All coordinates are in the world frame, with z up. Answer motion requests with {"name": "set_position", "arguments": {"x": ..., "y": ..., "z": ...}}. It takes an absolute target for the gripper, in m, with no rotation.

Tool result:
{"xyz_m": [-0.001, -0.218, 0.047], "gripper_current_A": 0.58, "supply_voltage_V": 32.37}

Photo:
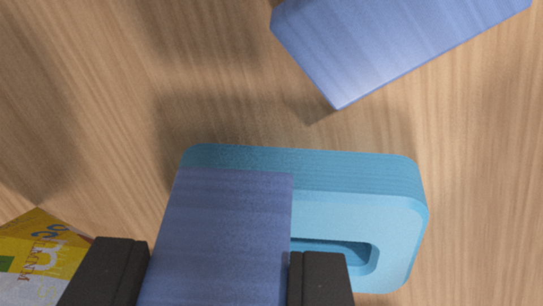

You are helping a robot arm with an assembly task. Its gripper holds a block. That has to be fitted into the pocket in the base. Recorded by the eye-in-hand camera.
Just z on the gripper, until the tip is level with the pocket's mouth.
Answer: {"name": "set_position", "arguments": {"x": -0.001, "y": -0.218, "z": 0.045}}
